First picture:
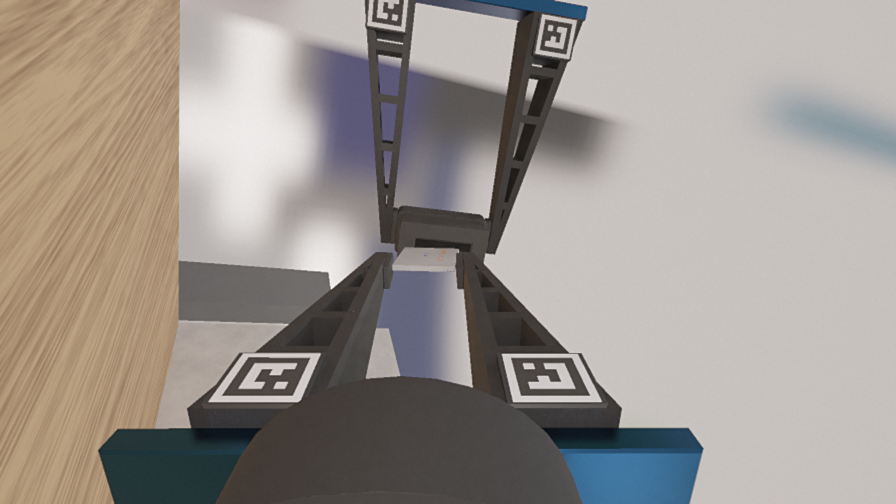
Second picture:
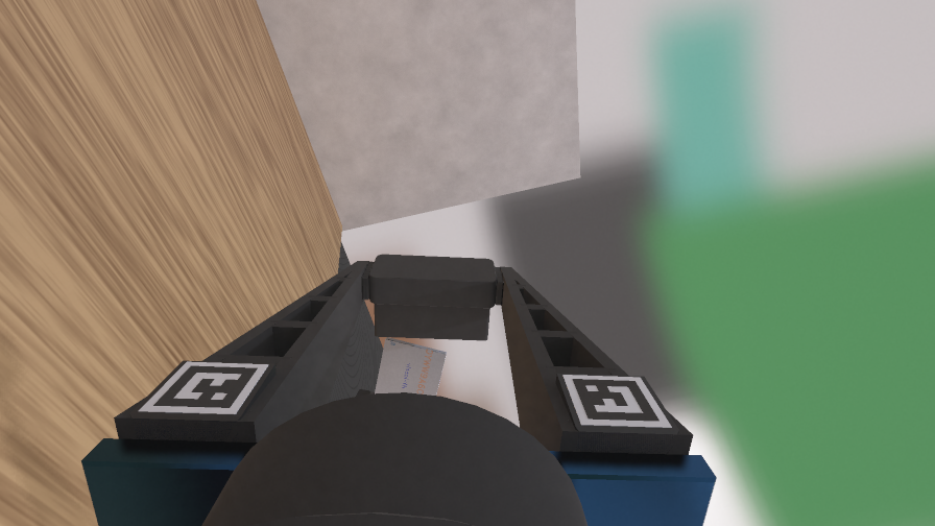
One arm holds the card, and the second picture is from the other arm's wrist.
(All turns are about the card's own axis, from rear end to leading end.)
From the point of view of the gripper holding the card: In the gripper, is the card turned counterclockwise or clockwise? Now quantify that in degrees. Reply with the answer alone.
0 deg
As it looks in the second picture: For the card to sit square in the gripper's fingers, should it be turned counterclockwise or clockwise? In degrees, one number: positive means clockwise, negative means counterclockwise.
0
